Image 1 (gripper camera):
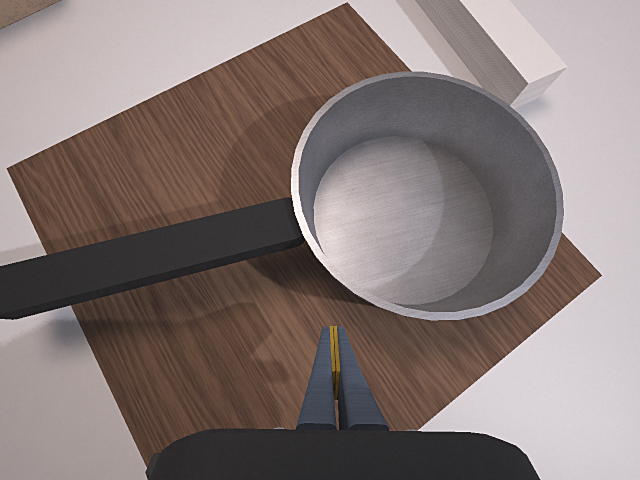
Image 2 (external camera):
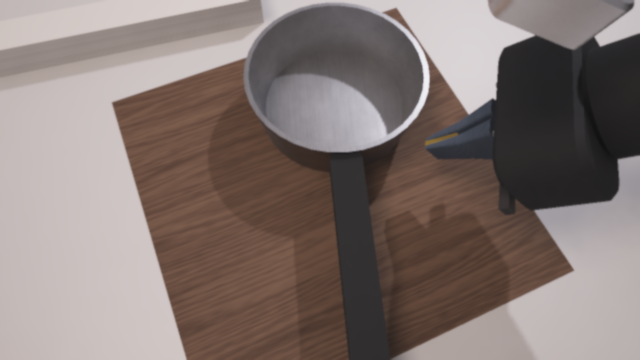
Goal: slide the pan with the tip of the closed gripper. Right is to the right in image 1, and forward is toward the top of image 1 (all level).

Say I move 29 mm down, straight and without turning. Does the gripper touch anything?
No.

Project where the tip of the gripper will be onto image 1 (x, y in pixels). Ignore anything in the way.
[328, 340]

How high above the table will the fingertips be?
12 mm
